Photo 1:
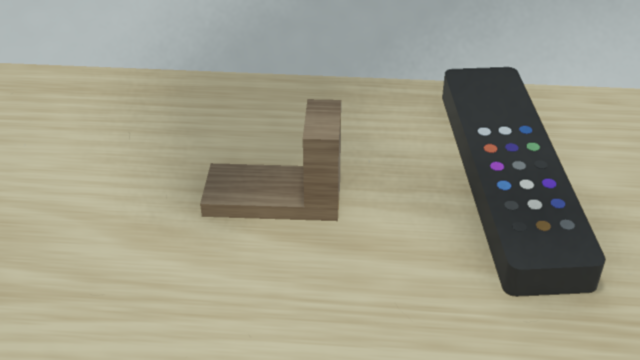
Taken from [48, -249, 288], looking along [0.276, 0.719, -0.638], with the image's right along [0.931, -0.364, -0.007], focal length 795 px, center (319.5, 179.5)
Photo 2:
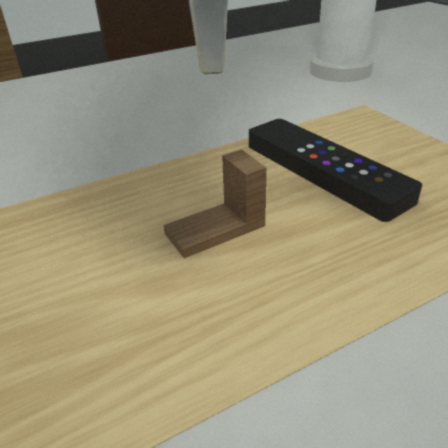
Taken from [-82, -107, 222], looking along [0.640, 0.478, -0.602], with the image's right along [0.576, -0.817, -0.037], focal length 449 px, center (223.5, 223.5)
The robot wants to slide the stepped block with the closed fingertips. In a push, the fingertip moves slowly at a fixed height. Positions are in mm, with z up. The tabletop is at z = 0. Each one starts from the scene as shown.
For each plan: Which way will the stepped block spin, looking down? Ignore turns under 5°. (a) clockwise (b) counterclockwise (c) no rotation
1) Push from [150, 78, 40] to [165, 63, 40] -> a
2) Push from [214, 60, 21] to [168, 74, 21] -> b
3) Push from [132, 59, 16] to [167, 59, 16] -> b
